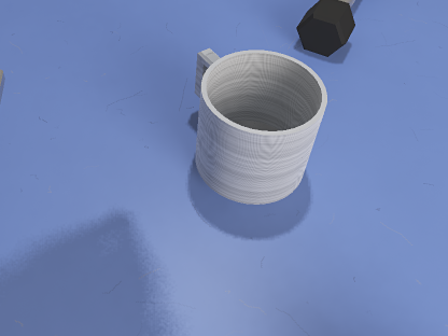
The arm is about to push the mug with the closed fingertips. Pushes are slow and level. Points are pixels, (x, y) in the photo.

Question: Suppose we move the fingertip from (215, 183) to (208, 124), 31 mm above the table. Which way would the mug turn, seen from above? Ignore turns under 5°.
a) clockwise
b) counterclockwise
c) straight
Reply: a
